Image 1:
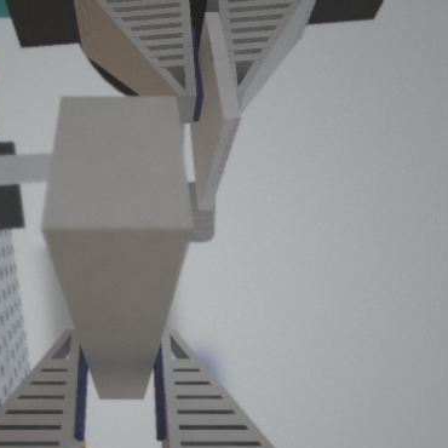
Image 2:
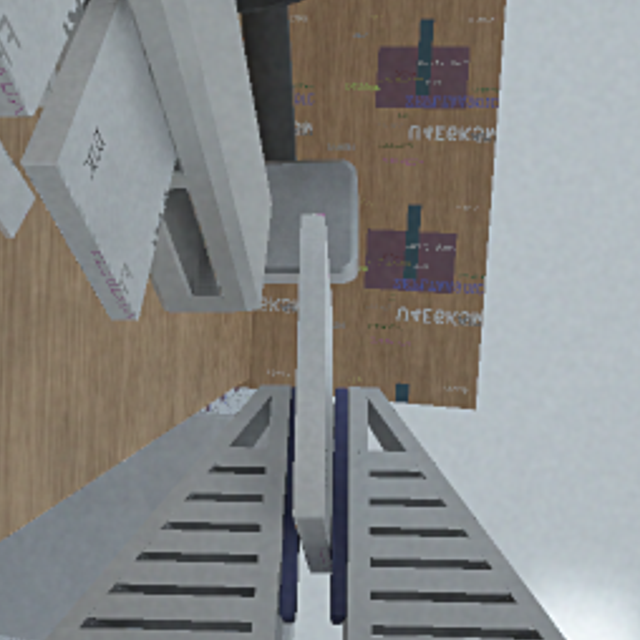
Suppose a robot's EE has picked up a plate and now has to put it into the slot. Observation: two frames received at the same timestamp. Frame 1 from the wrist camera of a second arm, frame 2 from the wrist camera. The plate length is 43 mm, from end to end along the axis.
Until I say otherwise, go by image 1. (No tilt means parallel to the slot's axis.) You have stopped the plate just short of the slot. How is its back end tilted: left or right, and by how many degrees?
Right, 2°
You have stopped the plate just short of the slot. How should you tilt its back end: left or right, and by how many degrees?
Left, 2°
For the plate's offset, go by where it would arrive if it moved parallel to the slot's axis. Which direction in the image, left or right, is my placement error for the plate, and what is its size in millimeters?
Right, 21.0 mm
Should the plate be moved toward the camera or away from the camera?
toward the camera
